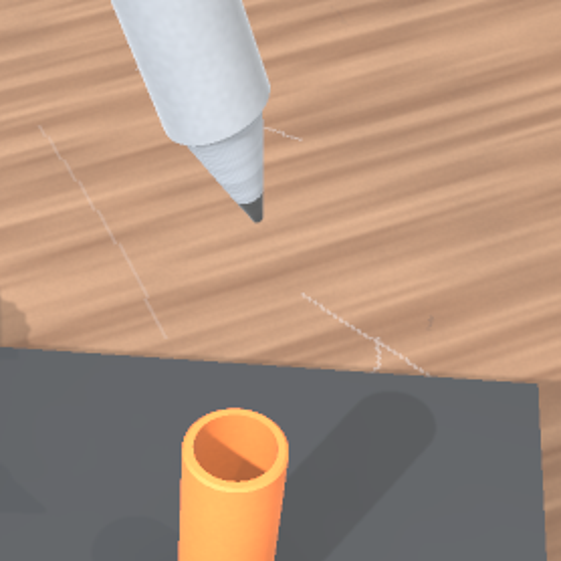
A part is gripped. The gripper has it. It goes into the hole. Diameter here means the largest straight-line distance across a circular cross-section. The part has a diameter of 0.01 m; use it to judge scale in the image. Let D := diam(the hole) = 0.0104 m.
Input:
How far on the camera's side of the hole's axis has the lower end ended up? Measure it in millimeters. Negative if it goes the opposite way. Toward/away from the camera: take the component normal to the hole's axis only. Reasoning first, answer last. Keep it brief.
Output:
Lower end at (258, 219), hole at (235, 447)
Gap along the axis ≈ 38.3 mm
Pushed straight in, it lands at (236, 470)
Its miss has a component of 22.5 px closer to the camera
Scale that way ≈ 6.51 px/mm
Offset = 22.5 / 6.51 = 3.5 mm
Answer: 3.5

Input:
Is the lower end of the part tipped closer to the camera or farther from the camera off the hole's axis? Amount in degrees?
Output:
closer, 1 deg

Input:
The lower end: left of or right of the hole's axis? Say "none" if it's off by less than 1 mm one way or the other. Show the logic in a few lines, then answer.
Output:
Lower end at (258, 219), hole at (235, 447)
Gap along the axis ≈ 38.3 mm
Pushed straight in, it lands at (236, 470)
Its miss has a component of 2.4 px right
Scale that way ≈ 8.23 px/mm
Offset = 2.4 / 8.23 = 0.3 mm
Answer: none

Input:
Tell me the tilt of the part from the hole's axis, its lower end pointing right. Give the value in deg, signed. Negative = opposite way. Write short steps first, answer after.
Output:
Lower end at (258, 219)
20 mm back along its center line: (189, 35)
If it were straight, that would be at (275, 29)
The difference has a component of 84.7 px left
At about 11.87 px/mm, that's 84.7 / 11.87 = 7.1 mm
Its tail end leans asin(7.1 / 20) = 21° that way, so its lower end points right
Answer: 21

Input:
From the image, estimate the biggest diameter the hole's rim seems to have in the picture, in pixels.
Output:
85 px

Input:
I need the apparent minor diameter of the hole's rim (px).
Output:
67 px

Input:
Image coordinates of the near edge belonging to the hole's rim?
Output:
(232, 481)

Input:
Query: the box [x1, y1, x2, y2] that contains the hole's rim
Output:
[193, 414, 278, 481]

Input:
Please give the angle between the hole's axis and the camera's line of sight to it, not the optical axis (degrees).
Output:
39 deg
